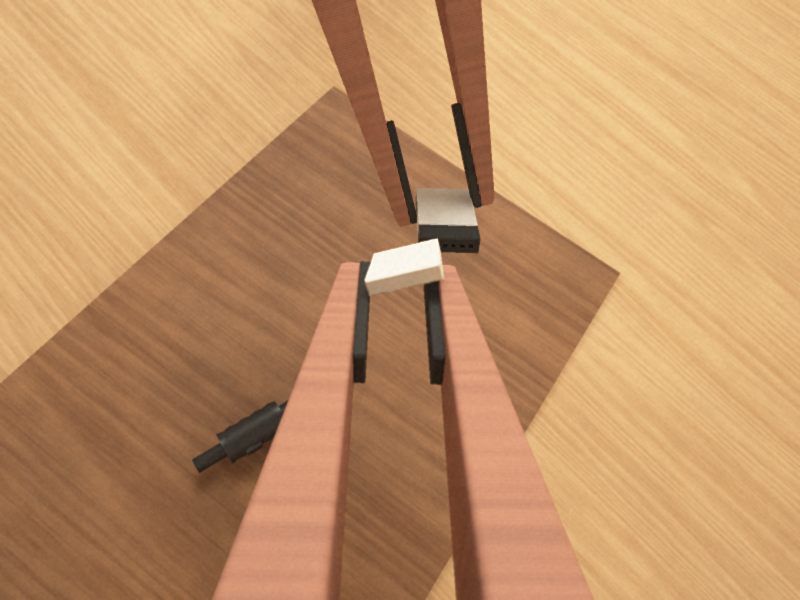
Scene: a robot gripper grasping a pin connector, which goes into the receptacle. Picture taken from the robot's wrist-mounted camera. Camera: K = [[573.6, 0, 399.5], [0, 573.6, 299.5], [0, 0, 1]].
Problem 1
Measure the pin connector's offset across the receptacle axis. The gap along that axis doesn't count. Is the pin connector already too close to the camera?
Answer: Yes

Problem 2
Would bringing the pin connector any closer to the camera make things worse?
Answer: Yes

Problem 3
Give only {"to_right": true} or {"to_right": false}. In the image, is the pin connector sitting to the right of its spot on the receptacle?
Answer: {"to_right": false}

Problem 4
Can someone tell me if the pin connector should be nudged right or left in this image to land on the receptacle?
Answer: It should be nudged right.

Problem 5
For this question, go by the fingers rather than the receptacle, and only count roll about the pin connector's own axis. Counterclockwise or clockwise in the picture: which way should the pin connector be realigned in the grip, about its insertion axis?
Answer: clockwise

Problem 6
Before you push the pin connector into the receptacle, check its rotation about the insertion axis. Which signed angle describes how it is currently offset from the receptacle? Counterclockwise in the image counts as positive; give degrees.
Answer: +17°

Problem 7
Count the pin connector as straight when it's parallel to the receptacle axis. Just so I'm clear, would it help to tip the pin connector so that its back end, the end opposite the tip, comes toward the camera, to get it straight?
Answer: No
